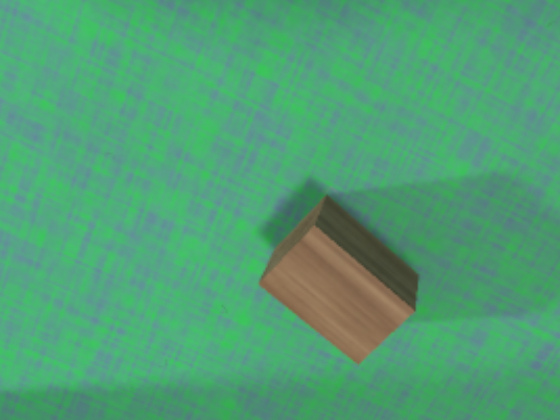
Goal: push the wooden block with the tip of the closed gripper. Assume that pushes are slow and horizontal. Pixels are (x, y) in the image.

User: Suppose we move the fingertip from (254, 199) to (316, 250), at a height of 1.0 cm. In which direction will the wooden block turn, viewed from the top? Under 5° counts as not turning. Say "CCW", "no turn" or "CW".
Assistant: no turn

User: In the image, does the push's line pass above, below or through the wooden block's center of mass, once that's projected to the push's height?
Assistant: Through it

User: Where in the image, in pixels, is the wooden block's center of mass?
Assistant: (342, 279)

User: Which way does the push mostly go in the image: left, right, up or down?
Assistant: right
